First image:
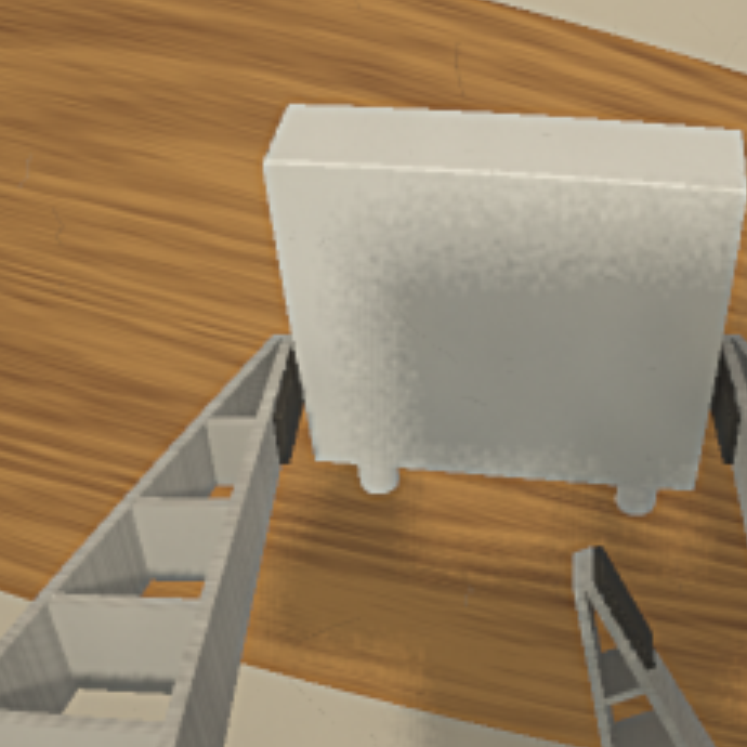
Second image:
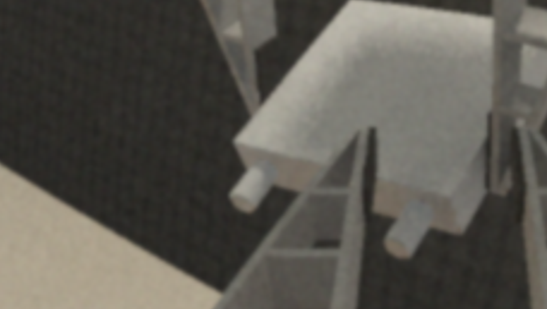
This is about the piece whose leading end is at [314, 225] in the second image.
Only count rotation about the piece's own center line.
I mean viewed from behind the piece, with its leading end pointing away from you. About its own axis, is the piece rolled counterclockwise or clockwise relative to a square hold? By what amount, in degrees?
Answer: clockwise, 6°

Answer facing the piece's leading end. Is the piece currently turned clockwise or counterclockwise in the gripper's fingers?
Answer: counterclockwise

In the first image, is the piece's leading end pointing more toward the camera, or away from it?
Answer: away

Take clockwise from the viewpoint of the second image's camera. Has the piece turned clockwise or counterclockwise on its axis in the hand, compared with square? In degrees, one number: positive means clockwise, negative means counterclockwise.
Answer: -6

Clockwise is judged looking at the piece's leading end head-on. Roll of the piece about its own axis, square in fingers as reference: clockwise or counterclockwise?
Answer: counterclockwise
